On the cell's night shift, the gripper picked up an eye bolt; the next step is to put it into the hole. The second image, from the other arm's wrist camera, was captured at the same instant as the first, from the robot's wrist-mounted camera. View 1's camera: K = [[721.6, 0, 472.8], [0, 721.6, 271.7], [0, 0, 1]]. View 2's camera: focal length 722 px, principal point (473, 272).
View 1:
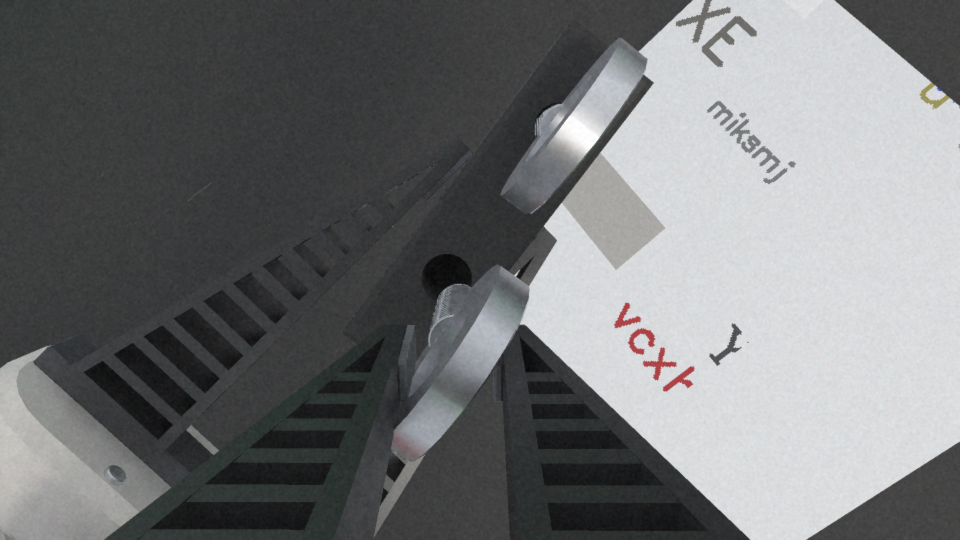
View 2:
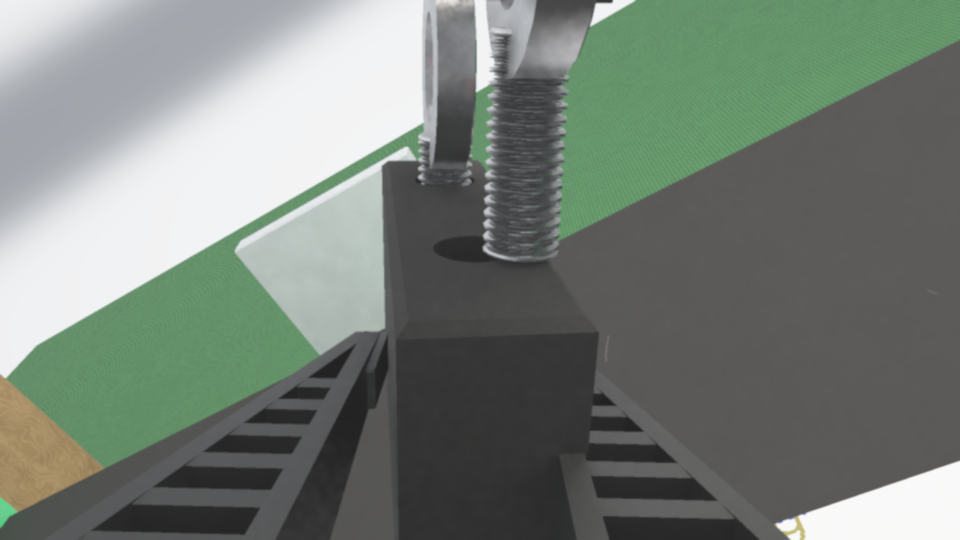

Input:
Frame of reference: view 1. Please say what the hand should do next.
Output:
Shift the eye bolt 2.7 mm left and 5.7 mm up in the image. Then slide it straight in.
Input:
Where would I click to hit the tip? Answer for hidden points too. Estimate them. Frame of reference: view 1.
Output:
(459, 305)
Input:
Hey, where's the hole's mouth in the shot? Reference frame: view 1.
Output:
(446, 278)
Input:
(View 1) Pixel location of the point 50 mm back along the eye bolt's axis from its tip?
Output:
(450, 383)
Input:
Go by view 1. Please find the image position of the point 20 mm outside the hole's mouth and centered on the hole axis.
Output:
(442, 299)
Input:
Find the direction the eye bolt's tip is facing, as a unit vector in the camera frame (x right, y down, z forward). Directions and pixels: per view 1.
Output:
[0.01, -0.19, 0.98]
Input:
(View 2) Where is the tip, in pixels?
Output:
(520, 252)
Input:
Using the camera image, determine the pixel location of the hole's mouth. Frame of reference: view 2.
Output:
(474, 248)
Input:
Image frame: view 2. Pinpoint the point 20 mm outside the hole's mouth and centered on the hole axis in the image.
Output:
(477, 93)
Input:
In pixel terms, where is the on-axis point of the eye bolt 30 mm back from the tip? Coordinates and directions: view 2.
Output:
(532, 4)
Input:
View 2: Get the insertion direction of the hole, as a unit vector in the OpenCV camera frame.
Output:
[-0.02, 0.94, 0.35]
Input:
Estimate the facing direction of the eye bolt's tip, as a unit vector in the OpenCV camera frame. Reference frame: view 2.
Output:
[-0.02, 0.94, 0.35]
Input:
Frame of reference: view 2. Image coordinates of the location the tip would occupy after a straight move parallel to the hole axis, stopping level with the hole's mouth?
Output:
(520, 254)
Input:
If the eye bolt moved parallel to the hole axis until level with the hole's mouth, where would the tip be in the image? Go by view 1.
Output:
(459, 304)
